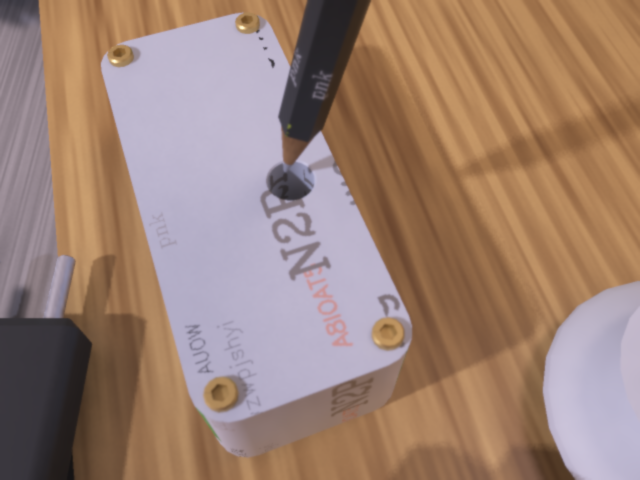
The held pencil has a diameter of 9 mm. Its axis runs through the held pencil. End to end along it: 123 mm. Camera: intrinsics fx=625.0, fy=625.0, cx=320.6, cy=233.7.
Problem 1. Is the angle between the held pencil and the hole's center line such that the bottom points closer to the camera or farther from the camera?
Farther
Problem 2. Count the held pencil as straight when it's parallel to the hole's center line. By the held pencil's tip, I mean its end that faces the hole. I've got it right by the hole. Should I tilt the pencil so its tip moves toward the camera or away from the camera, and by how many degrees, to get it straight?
Tip toward the camera, 6.4°
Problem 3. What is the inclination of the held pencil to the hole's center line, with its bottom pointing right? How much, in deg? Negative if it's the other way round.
-11.4
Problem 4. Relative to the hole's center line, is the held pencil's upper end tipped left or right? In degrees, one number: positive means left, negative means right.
-11.4
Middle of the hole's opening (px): (291, 179)
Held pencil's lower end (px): (285, 170)
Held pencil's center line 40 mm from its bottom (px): (324, 47)
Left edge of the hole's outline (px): (267, 181)
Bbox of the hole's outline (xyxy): [267, 160, 314, 199]
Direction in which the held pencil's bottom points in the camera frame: [-0.21, 0.41, 0.89]
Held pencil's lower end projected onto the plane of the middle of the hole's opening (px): (286, 177)
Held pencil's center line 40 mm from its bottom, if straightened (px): (273, 26)
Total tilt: 13.0°
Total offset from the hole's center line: 1.3 mm
